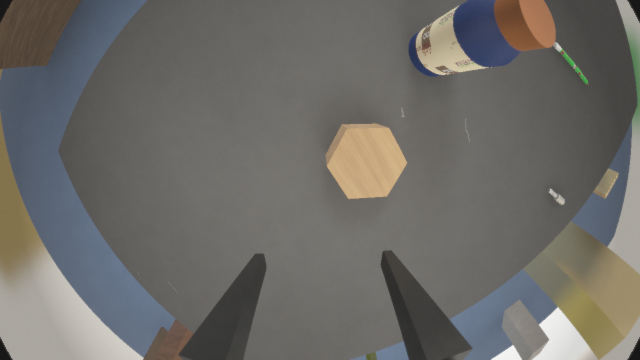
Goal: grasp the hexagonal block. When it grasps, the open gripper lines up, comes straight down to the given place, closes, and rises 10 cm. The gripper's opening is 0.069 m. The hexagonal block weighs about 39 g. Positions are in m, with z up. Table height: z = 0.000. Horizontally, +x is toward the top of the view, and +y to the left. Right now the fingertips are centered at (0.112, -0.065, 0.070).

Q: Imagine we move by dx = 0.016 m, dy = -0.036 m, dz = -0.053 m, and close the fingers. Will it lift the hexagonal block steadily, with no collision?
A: No.
